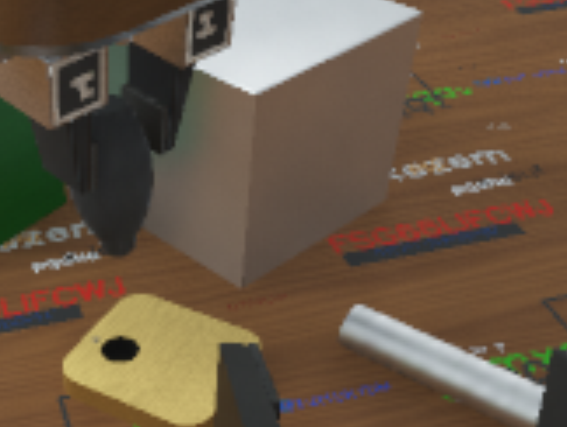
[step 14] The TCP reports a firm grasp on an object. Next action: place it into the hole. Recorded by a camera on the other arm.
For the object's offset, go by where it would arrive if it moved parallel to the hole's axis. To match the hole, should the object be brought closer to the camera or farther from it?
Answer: Closer
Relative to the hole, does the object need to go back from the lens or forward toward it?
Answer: Forward toward the lens, 3 mm.
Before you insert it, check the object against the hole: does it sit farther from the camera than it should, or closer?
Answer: Farther
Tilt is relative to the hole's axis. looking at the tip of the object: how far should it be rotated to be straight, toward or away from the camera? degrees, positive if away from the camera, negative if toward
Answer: +4°
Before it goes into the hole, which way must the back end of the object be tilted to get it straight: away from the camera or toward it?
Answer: The back end must be tilted 4° toward the camera.
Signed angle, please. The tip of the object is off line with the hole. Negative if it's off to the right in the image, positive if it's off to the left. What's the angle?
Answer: -4°
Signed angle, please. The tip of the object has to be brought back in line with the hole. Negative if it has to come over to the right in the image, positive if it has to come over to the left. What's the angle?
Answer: 4°
